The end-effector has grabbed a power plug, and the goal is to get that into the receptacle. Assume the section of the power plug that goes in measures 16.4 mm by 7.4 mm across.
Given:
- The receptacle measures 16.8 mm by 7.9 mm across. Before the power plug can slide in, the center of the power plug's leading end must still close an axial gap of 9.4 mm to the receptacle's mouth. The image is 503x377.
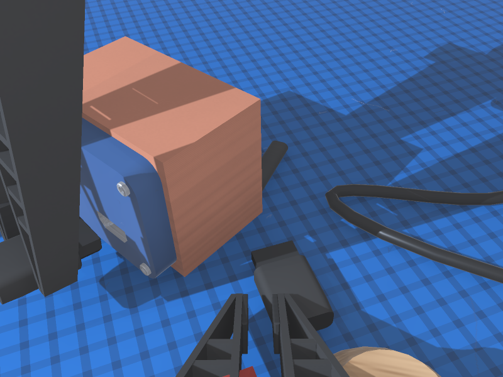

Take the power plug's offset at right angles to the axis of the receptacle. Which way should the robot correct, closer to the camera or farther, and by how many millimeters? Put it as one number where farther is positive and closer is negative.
+5.9 mm
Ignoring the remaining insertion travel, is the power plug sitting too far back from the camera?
No.
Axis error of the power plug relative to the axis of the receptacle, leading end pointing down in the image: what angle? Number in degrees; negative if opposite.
11
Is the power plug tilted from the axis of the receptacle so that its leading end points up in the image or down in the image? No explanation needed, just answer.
down
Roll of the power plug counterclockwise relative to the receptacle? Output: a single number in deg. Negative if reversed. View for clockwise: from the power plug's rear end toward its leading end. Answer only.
2
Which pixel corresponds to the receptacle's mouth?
(112, 228)
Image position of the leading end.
(90, 233)
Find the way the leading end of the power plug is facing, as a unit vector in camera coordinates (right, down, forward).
[0.74, -0.36, 0.57]
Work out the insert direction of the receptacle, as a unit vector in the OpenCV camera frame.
[0.66, -0.52, 0.53]
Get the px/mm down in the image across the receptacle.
2.7
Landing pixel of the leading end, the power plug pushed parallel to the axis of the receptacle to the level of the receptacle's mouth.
(112, 219)
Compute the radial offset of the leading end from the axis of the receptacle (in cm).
0.65
